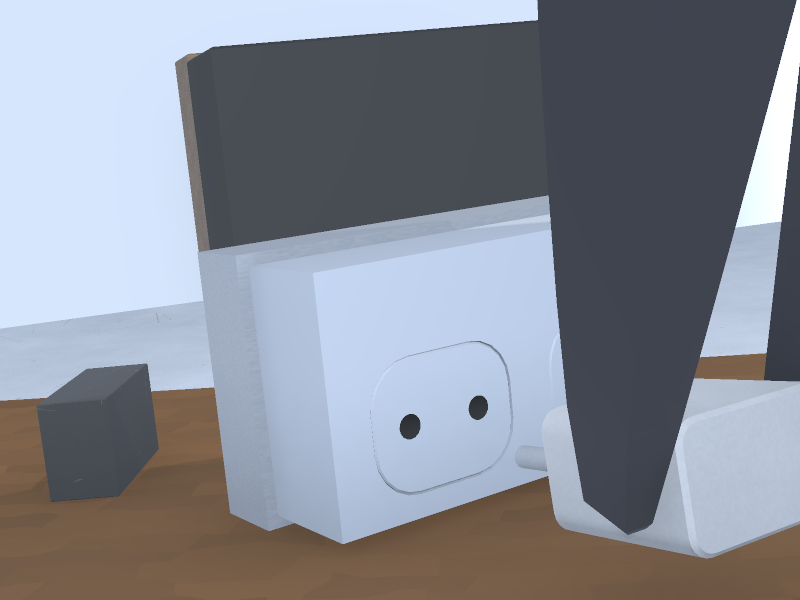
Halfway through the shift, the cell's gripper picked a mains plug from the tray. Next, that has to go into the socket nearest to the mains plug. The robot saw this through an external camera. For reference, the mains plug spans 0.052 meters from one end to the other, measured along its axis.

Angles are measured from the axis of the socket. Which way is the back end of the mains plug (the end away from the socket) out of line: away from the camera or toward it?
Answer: Toward it
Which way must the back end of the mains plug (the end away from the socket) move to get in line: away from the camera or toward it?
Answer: Away from the camera
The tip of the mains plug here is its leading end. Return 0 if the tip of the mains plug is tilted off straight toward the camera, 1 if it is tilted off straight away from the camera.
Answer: 1
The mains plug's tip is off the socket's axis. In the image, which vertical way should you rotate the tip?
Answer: Up
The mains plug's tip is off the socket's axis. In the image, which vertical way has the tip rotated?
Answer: Down
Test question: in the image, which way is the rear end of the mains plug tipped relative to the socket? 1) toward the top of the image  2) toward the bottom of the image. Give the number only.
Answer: 1
